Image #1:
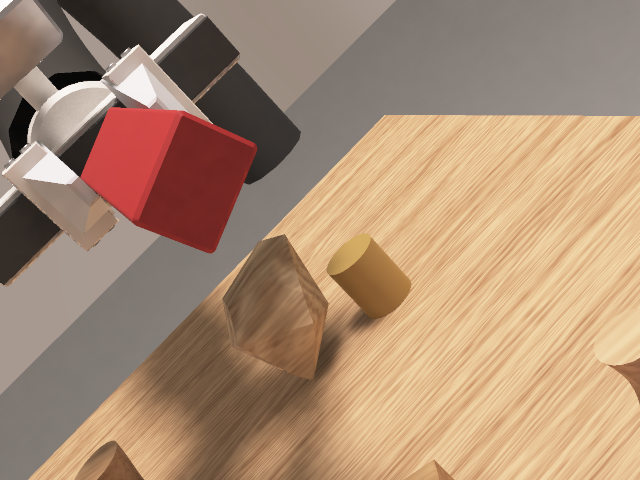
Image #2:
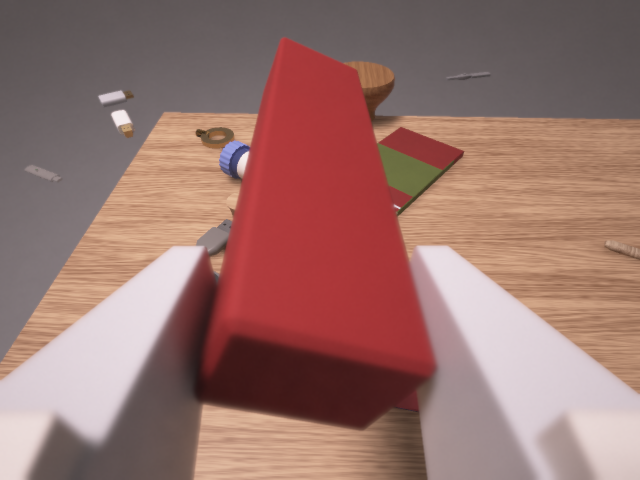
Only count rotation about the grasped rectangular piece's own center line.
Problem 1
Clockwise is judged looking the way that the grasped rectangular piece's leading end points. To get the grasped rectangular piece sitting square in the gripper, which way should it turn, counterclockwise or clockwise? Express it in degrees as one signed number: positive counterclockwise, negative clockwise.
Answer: +23
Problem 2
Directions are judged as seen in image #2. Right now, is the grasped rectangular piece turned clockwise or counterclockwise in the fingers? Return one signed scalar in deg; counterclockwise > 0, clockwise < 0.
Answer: -23
